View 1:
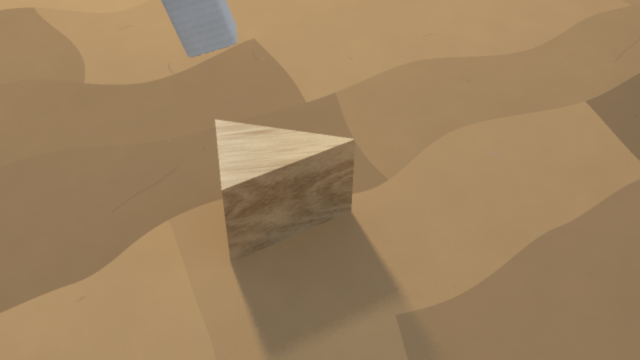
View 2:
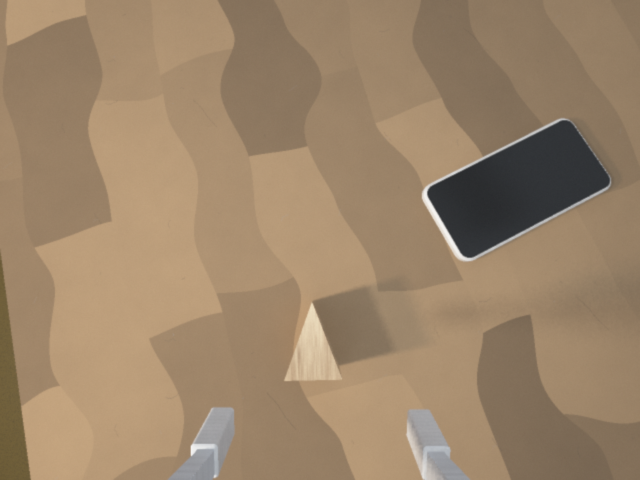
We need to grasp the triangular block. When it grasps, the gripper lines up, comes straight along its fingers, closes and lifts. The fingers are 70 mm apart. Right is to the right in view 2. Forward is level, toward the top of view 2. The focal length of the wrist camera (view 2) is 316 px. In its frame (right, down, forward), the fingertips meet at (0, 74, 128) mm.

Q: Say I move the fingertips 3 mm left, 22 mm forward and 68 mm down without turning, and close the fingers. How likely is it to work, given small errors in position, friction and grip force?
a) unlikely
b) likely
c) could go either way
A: a
